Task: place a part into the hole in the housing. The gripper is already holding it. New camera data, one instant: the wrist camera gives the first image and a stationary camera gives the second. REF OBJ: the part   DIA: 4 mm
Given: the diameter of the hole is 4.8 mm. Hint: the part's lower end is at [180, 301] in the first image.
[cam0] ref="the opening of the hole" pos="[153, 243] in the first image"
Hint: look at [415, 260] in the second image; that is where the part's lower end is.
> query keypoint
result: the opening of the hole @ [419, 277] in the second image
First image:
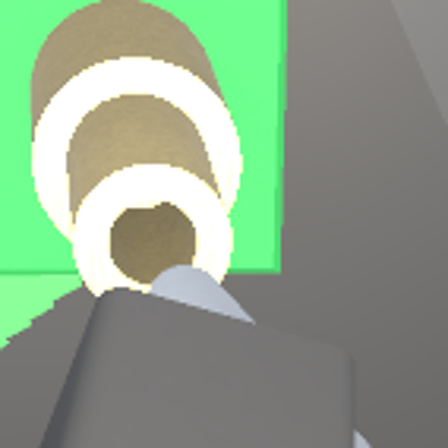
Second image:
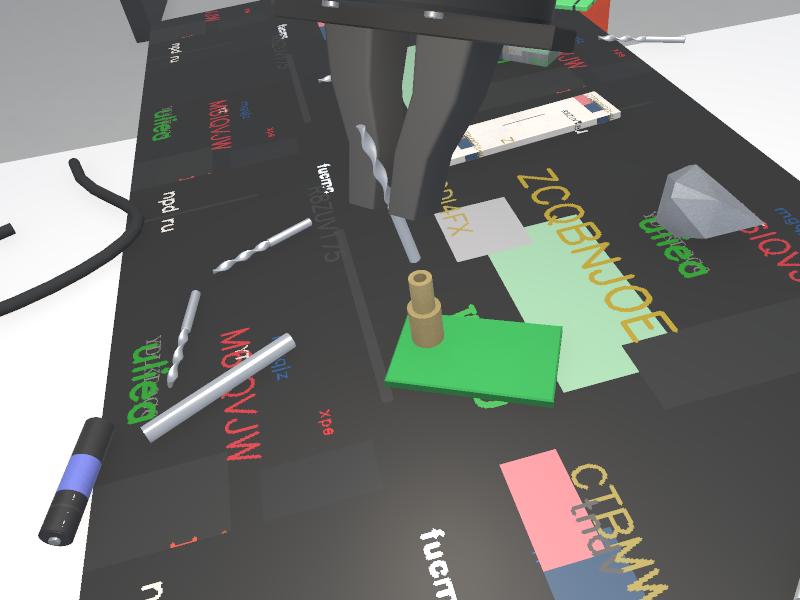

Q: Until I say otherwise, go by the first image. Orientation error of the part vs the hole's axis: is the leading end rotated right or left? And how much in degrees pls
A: Can't tell exactly from this view: probably between 17° left and 11° right. A closer look or another angle would help.

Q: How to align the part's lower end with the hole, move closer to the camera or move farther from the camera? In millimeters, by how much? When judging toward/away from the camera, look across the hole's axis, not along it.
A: Closer, 0.5 mm

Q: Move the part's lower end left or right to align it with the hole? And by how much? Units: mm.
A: Left, 0.8 mm
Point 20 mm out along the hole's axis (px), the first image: [182, 392]
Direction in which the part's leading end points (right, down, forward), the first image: [-0.35, -0.49, 0.80]
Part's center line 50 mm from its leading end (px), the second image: [364, 135]
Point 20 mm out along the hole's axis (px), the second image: [413, 233]
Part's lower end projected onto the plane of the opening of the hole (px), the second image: [417, 277]
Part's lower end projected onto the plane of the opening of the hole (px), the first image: [169, 248]

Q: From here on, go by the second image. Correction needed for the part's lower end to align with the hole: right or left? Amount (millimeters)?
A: Right, 0.7 mm

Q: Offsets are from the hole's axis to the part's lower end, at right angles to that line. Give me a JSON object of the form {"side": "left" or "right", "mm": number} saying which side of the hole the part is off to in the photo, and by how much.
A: {"side": "left", "mm": 0.7}
